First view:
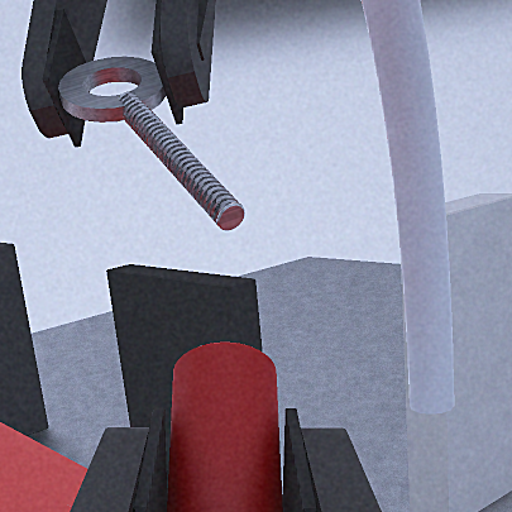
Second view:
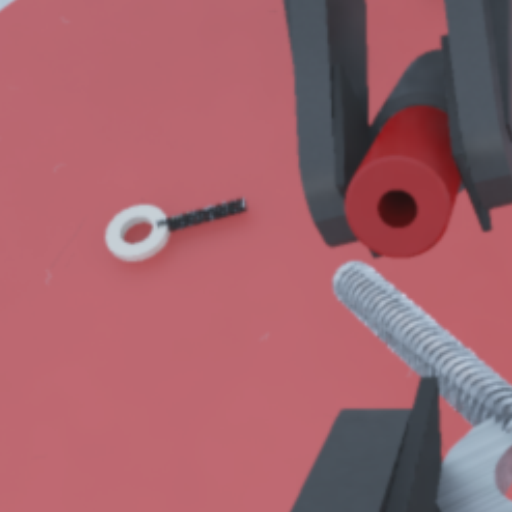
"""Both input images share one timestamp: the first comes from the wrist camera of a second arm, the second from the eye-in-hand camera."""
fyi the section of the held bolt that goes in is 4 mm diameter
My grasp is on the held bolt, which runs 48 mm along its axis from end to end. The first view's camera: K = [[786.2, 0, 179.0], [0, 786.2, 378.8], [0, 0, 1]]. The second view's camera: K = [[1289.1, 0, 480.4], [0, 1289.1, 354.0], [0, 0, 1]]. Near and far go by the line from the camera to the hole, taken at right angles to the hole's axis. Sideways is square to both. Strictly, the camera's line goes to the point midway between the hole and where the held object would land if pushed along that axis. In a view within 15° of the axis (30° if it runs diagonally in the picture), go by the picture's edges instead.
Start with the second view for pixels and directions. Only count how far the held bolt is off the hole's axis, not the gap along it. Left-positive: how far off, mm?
1.0 mm
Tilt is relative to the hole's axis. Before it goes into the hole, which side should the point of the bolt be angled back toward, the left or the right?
It should be angled back toward the right.
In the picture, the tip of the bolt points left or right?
left
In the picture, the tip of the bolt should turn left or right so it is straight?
right
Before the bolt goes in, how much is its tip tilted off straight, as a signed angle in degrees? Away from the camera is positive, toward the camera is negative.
+12.9°
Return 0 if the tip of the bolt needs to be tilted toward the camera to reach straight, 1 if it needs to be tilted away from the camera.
0
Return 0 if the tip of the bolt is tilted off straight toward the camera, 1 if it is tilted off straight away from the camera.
1
